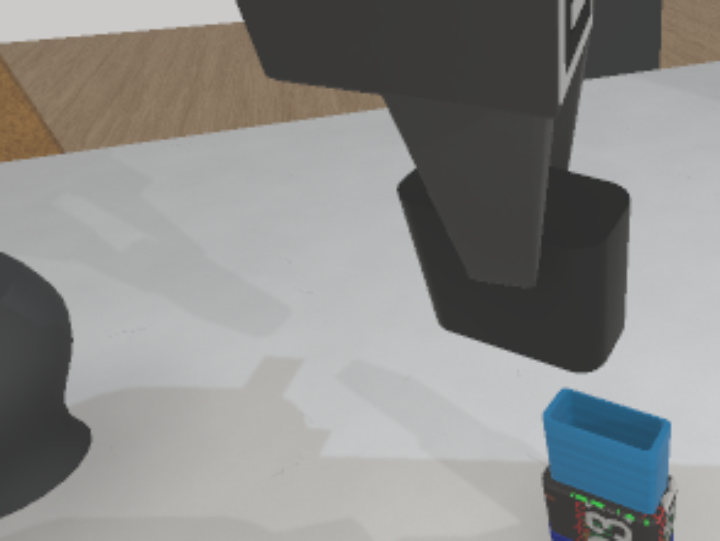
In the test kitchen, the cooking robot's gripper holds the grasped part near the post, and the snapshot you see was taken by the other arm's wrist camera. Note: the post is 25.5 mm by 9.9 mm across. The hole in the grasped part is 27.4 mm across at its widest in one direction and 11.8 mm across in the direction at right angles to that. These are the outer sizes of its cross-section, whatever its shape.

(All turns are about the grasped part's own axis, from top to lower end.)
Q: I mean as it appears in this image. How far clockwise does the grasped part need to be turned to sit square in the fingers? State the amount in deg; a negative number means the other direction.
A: -15

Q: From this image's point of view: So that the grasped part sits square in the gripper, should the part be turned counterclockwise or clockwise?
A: counterclockwise

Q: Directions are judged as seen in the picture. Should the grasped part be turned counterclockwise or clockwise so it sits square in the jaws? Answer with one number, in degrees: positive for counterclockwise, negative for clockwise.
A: 15

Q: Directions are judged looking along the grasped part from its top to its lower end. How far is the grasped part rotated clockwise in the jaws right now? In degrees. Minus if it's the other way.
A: 15
